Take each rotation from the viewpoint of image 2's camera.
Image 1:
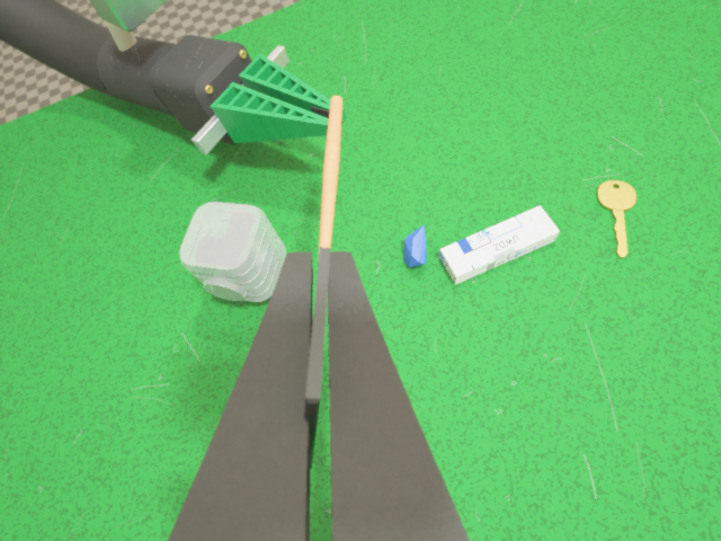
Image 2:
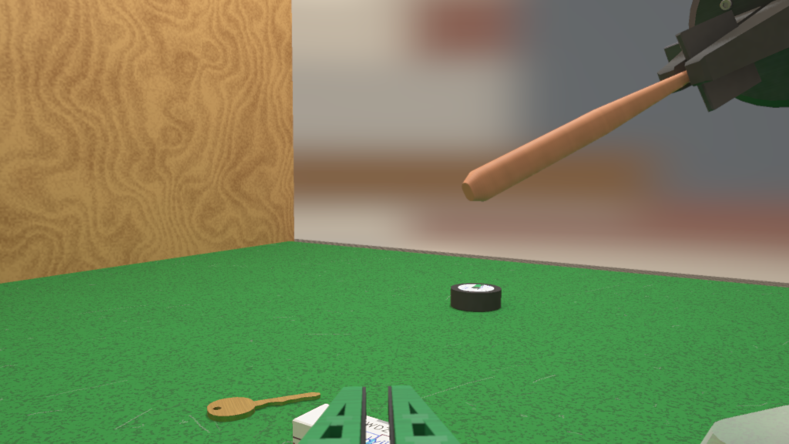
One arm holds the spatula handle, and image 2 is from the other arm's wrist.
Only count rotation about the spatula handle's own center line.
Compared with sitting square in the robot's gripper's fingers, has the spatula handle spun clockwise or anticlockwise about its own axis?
Anticlockwise
